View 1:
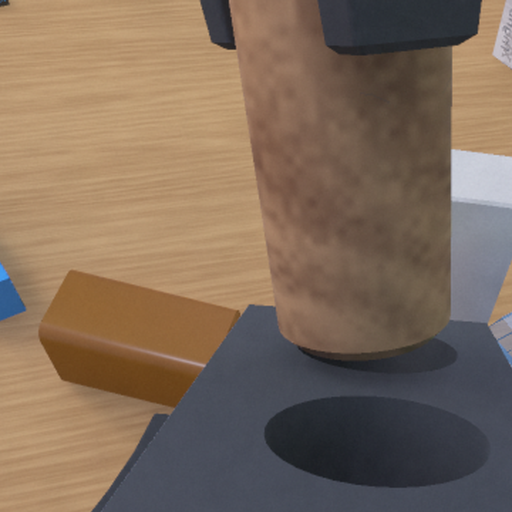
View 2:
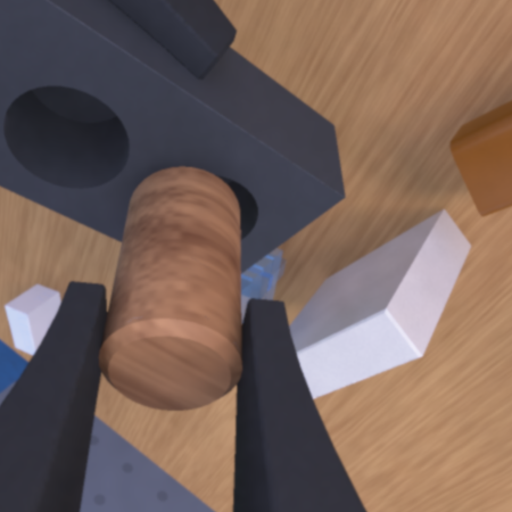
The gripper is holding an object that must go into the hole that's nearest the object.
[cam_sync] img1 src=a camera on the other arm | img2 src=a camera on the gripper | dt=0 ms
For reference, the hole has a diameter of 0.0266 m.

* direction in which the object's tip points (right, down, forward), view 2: [0.06, -0.77, 0.64]
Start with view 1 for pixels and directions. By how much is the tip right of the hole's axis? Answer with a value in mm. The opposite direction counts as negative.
-2.1
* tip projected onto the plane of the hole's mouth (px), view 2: (185, 197)
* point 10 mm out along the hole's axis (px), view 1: (382, 284)
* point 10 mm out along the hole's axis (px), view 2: (203, 247)
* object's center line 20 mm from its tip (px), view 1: (355, 187)
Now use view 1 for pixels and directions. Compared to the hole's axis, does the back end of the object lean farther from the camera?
no
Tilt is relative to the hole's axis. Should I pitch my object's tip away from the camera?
No.
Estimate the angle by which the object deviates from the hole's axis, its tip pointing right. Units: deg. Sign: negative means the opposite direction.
+8
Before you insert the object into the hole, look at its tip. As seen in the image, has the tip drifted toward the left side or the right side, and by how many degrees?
The right side, 8 degrees
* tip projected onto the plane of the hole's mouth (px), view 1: (363, 359)
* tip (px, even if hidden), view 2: (184, 211)
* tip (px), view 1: (365, 330)
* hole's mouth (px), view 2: (204, 215)
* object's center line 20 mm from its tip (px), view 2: (179, 269)
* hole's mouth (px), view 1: (377, 347)
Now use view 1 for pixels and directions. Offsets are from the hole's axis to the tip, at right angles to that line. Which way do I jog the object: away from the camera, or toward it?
away
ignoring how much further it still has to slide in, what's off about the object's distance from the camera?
it's too close
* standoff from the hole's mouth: 4.6 mm
